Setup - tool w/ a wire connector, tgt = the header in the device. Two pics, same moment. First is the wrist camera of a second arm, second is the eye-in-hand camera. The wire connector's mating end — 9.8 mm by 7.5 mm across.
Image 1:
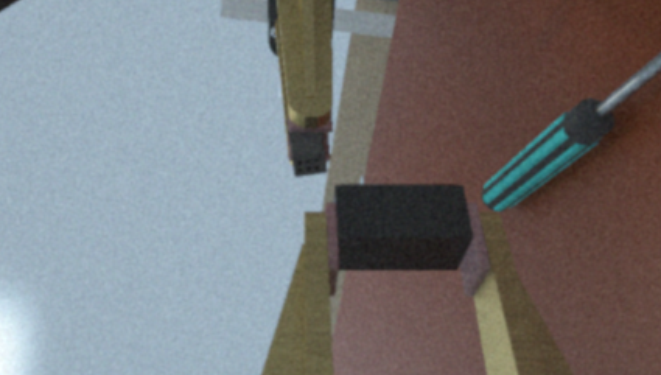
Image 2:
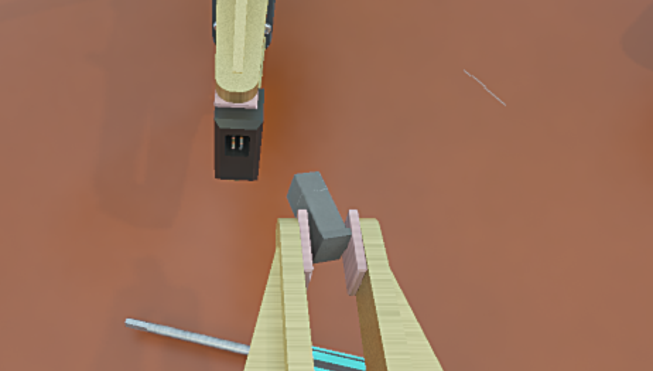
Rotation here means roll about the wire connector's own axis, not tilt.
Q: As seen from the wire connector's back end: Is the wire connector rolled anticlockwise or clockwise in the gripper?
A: Clockwise

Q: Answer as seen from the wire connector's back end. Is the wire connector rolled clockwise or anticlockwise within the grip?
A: Clockwise

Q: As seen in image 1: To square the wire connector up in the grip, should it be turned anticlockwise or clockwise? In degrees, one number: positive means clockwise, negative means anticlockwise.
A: 8

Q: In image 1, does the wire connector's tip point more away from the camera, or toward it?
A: Toward

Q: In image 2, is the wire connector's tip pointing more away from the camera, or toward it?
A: Away
